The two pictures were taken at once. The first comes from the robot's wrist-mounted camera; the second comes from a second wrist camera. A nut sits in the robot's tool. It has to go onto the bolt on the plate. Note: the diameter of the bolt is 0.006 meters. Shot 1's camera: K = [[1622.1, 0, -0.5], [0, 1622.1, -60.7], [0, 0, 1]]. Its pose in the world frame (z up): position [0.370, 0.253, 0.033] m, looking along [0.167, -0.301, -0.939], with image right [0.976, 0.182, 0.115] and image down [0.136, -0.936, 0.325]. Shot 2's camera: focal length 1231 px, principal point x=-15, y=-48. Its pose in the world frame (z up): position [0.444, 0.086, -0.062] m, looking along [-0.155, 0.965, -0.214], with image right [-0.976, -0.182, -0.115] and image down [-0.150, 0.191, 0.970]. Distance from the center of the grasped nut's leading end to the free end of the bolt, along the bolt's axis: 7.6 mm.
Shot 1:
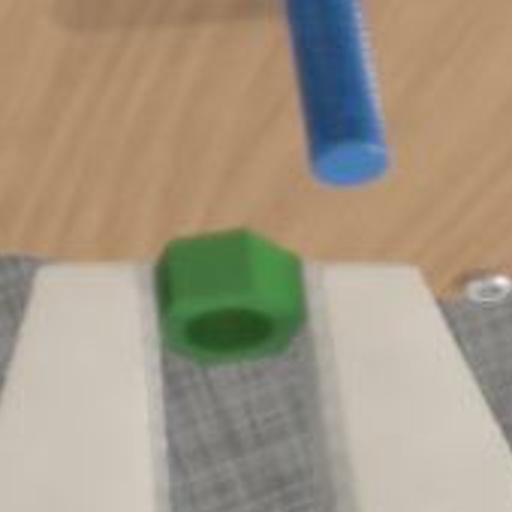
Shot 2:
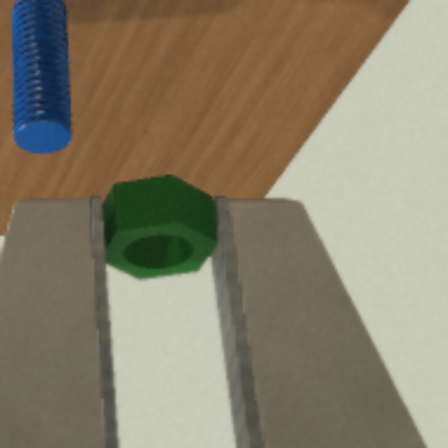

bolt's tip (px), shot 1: x=350, y=167
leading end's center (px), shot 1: x=221, y=264
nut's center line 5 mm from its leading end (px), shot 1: x=228, y=328
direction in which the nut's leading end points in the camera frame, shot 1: [0.00, -0.75, 0.66]
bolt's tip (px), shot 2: x=42, y=138
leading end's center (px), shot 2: x=153, y=202
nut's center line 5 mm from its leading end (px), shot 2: x=158, y=251
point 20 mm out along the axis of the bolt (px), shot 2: x=48, y=330
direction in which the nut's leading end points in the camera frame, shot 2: [0.00, -0.75, 0.66]
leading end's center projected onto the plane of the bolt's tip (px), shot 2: x=146, y=135
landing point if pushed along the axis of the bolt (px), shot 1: x=211, y=174
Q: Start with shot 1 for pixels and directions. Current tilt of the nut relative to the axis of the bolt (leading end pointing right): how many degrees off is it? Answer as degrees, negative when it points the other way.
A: 0
